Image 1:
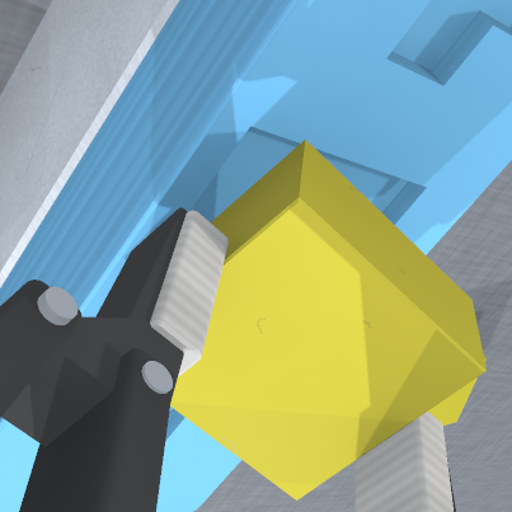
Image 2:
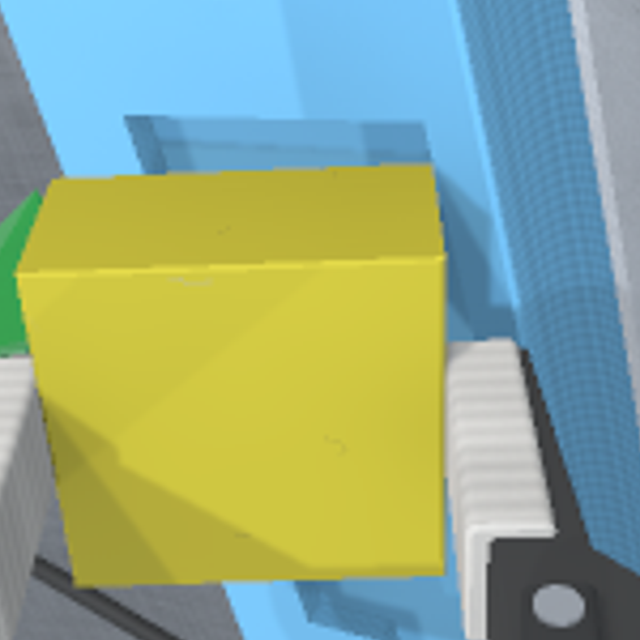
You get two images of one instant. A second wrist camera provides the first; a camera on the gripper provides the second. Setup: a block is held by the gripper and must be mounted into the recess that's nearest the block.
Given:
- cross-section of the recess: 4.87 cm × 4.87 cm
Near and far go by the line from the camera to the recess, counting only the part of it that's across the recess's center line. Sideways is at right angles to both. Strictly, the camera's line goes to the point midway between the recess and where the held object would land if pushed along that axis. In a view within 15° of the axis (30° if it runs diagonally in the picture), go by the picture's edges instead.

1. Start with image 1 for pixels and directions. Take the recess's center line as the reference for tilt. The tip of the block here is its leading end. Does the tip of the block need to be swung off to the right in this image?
No.
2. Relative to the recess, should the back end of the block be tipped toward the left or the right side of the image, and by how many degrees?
Toward the right side, 16.9 degrees
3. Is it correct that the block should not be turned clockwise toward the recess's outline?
Yes
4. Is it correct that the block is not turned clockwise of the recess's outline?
No
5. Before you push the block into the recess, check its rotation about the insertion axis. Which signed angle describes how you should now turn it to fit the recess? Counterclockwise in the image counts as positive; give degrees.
+11.4°
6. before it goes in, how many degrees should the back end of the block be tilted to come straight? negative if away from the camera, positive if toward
-24.9°
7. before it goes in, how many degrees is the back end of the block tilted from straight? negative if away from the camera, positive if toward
+24.9°
